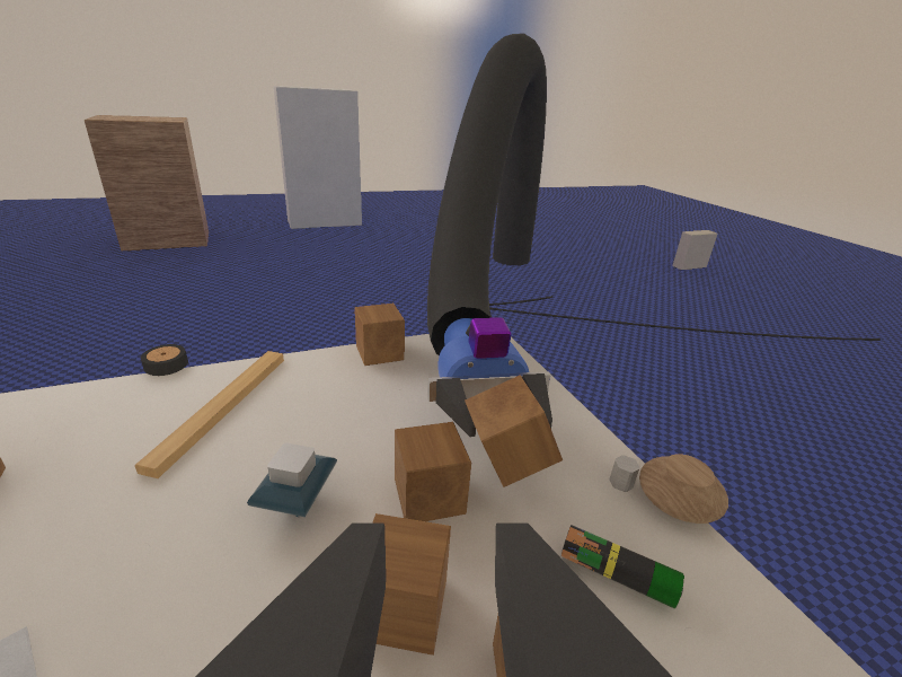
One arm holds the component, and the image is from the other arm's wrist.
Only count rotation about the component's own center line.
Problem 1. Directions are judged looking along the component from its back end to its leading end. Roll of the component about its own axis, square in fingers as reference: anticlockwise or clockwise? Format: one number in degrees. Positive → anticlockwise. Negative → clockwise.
-24.9
